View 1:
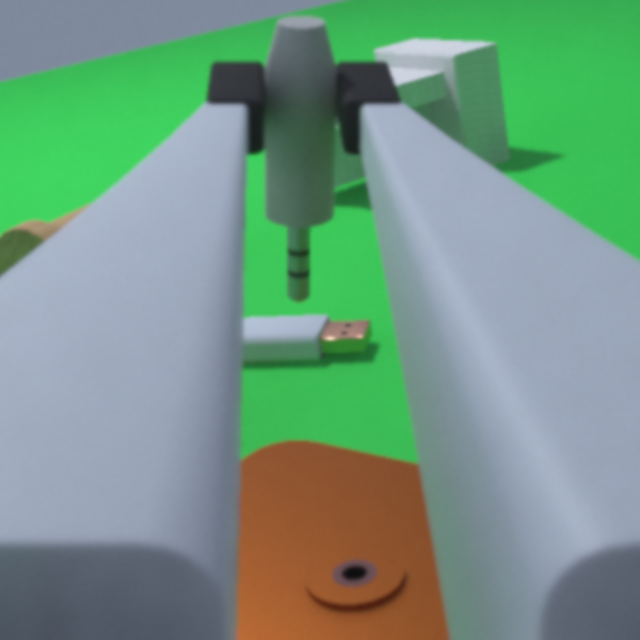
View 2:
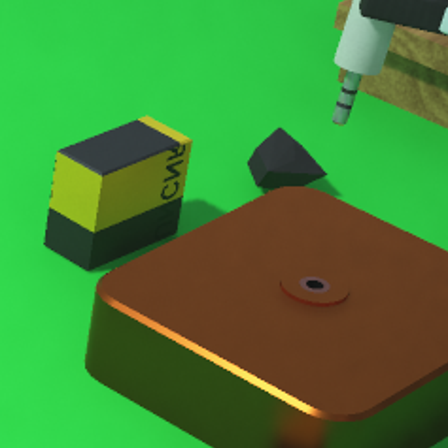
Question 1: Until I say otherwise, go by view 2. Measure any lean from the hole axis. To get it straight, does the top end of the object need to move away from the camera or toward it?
Toward

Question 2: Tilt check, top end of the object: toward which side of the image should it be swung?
Left

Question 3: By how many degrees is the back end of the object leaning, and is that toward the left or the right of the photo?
6°, toward the right.

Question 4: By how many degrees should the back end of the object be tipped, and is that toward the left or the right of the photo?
6°, toward the left.

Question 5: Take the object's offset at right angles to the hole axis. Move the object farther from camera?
Yes

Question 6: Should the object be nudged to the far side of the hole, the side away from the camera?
Yes

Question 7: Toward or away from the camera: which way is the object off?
Toward the camera

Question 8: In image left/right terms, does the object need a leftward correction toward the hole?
No
